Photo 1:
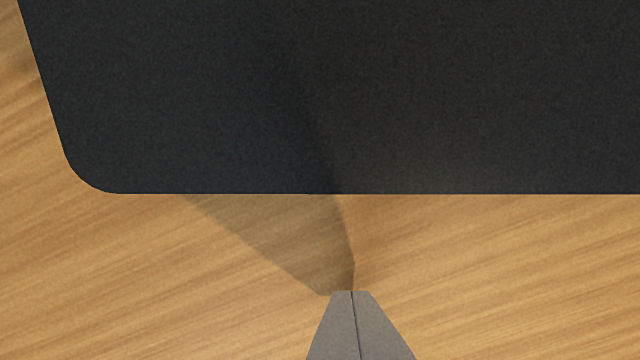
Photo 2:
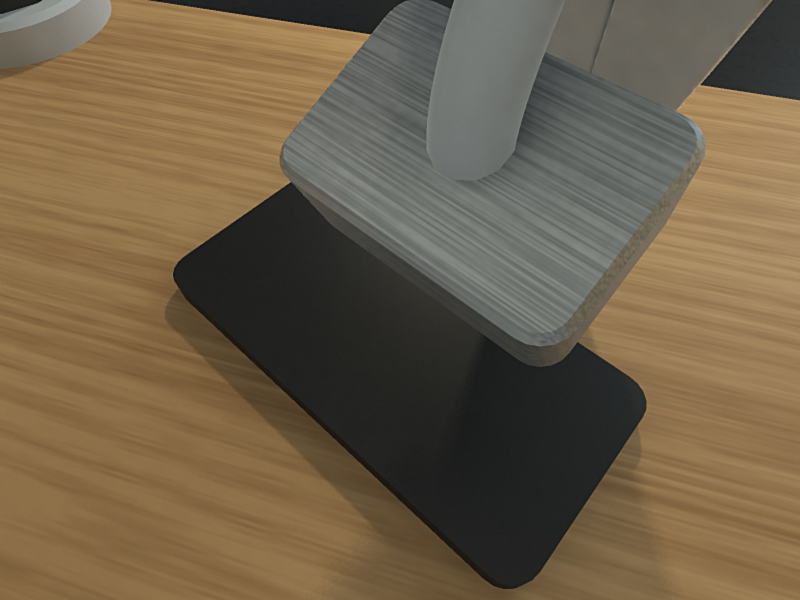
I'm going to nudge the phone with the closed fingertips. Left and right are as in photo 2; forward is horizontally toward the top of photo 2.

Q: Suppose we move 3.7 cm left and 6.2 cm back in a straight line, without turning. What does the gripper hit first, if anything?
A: The phone
